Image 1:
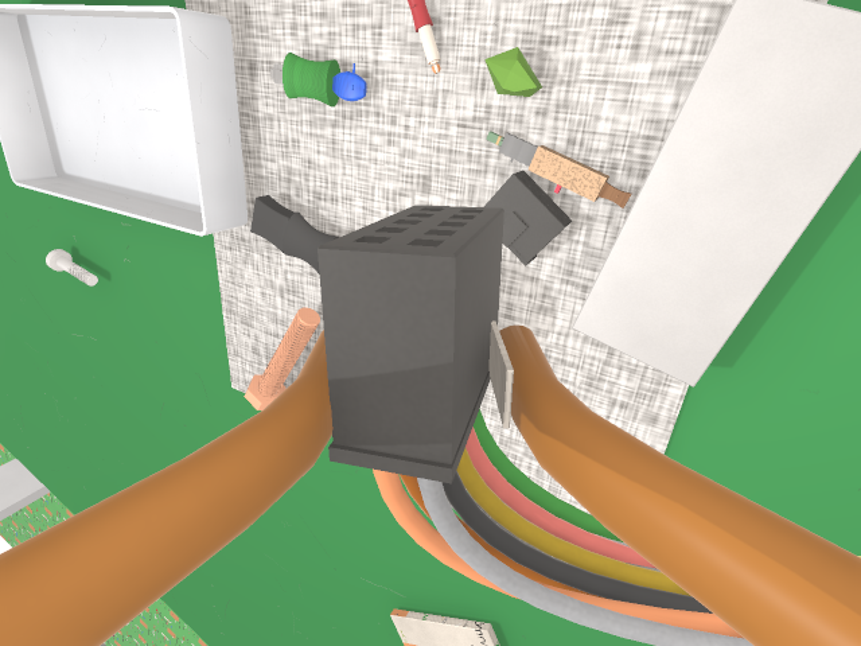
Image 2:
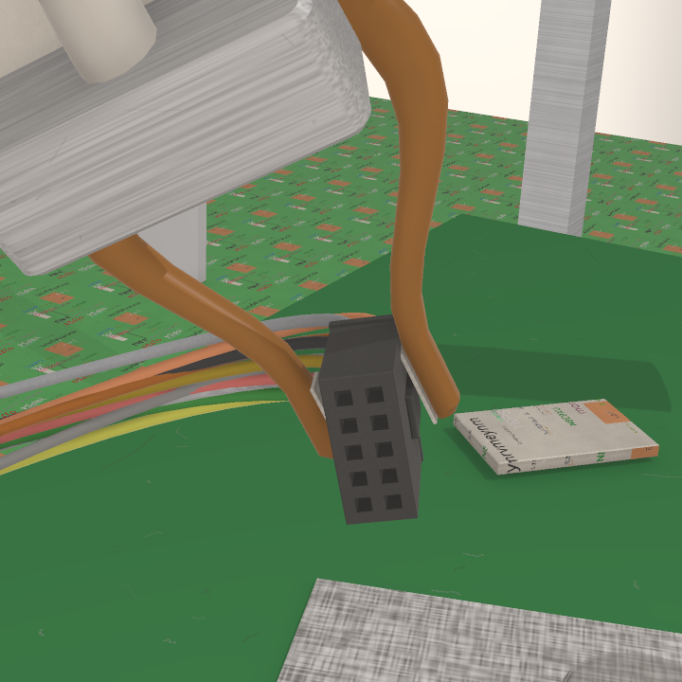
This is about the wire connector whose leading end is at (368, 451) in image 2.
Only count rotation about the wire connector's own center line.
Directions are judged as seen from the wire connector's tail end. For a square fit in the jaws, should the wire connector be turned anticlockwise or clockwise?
clockwise
